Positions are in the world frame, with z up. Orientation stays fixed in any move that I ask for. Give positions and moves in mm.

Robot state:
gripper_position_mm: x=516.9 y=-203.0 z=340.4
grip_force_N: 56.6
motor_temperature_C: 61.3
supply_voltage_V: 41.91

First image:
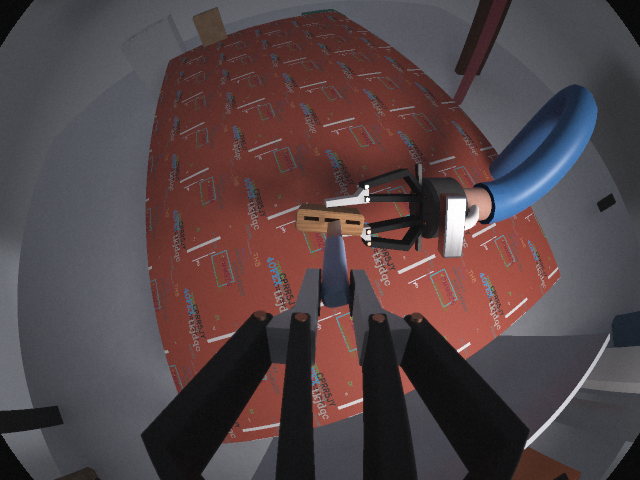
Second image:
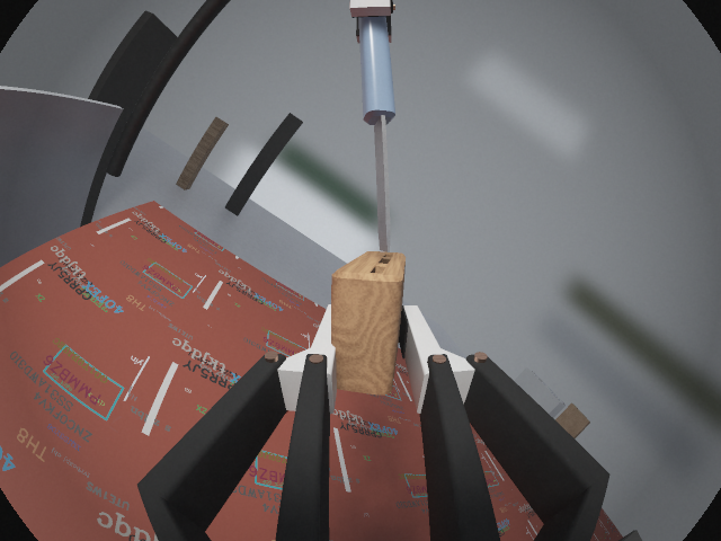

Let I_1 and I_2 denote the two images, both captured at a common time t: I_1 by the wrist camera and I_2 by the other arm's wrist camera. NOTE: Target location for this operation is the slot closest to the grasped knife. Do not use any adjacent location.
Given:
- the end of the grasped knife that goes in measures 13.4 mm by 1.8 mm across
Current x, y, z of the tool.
x=516.9 y=-203.0 z=340.4
